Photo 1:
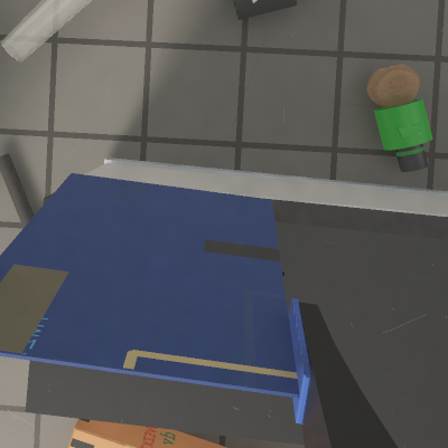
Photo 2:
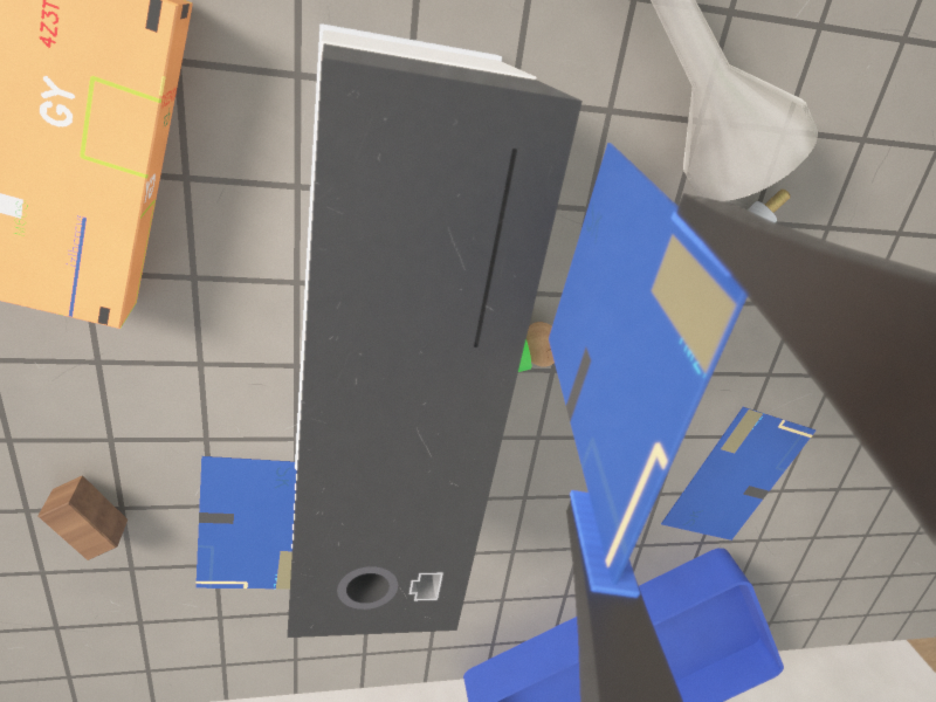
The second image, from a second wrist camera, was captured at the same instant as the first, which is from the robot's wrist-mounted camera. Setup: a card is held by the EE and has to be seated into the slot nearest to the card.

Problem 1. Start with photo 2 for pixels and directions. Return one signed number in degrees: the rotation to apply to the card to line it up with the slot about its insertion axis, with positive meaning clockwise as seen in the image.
-2
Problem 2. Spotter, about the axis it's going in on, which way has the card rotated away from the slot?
Clockwise
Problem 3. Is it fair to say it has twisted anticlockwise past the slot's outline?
No
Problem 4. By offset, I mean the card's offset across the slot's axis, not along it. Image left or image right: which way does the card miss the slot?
Image right
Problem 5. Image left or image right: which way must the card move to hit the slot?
Image left
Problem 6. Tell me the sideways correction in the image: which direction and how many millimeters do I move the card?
Left, 21.4 mm
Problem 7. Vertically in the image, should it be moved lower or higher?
Lower
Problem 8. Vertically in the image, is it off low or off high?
High
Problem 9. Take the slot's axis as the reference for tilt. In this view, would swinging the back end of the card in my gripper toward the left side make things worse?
Yes
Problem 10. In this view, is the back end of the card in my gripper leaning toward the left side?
Yes
